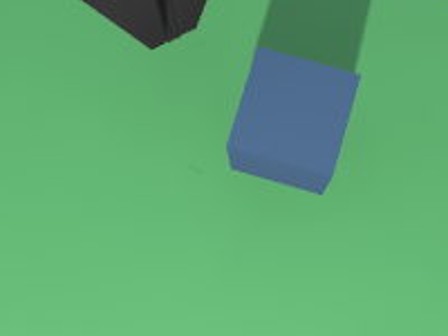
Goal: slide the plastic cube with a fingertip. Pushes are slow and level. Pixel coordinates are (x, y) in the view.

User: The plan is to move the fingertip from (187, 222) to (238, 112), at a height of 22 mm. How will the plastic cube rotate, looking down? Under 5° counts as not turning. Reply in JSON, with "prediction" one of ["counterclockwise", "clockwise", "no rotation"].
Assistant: {"prediction": "clockwise"}

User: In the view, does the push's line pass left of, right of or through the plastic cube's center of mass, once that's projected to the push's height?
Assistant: Left of it

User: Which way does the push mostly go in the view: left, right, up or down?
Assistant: up
